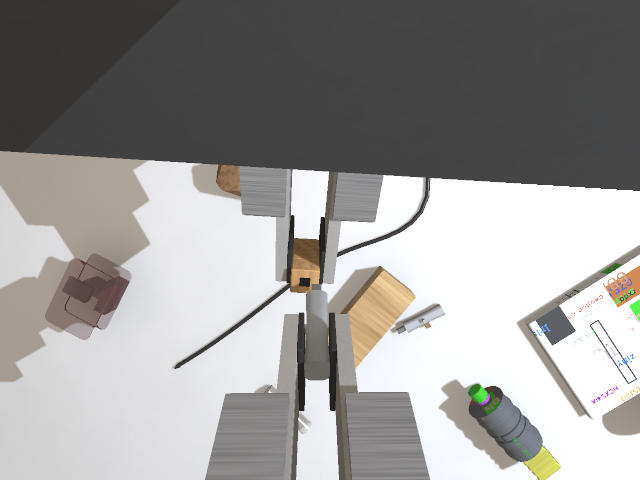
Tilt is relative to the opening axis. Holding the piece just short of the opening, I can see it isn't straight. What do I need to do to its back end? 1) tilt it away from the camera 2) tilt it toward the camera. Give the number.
2
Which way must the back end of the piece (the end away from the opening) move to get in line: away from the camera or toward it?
Toward it
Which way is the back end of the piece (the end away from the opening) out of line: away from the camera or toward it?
Away from the camera
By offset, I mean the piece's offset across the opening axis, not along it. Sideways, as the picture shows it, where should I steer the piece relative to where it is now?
Further left
